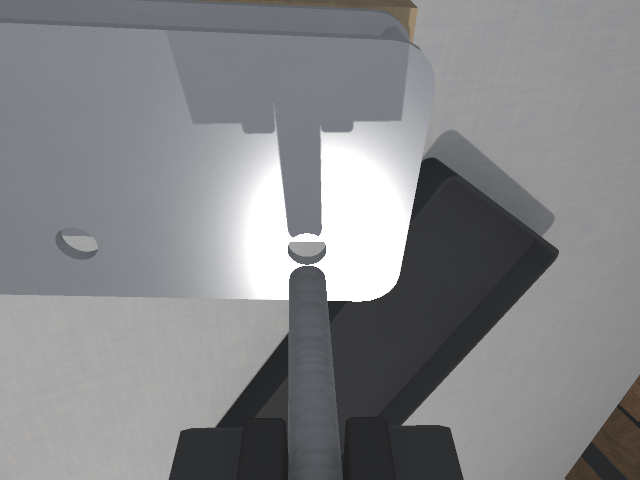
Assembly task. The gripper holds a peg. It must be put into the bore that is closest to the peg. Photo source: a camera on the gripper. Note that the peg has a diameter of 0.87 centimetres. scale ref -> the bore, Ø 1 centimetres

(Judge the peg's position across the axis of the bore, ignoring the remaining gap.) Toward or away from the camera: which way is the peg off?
Away from the camera
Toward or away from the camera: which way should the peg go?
Toward the camera
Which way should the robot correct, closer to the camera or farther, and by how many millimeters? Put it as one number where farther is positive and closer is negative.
-1 mm
